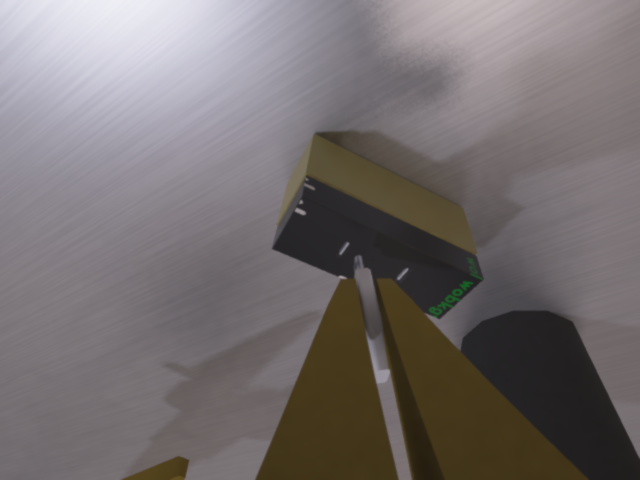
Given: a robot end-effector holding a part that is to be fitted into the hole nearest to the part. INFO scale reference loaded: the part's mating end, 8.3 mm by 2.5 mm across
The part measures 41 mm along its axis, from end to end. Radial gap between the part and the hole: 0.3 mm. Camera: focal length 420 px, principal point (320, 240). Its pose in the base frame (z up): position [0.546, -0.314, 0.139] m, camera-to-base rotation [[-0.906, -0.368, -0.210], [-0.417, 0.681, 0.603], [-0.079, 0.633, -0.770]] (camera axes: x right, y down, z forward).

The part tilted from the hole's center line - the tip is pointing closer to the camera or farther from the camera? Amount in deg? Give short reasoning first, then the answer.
Tip at (357, 261)
30 mm back along its center line: (374, 342)
If it were straight, that would be at (356, 331)
The difference has a component of 13.8 px farther from the camera
At about 2.12 px/mm, that's 13.8 / 2.12 = 6.5 mm
Its rear end leans asin(6.5 / 30) = 13° that way, so its tip points closer to the camera
So: Closer, 13 degrees

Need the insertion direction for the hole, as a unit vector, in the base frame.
[0.00, 0.00, -1.00]

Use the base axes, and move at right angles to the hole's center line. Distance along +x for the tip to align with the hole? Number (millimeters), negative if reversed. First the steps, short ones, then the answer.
Move right ≈ -4.9 mm, along [-0.90, -0.44, 0.00]
Move farther from the camera ≈ 5.7 mm, along [-0.44, 0.90, 0.00]
x: -4.9 × -0.9 + 5.7 × -0.44 = 1.9 mm
So: 1.9

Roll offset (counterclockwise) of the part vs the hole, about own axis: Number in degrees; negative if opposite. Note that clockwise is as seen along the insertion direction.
27

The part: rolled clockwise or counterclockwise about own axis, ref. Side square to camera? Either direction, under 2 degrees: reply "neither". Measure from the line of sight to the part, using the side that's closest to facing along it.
Clockwise

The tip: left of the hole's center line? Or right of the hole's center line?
Right

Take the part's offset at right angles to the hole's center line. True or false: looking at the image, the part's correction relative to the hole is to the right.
False

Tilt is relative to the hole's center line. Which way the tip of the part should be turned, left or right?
It should be turned to the right.

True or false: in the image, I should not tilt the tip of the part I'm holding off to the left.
True

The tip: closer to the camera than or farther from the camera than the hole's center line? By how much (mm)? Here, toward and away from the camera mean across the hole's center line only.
Closer, 5.7 mm

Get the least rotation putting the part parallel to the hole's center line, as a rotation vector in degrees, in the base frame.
[7, 15, 0]
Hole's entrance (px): (344, 250)
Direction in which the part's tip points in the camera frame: [-0.12, -0.78, 0.61]
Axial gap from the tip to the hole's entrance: 12.6 mm
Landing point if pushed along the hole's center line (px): (357, 238)
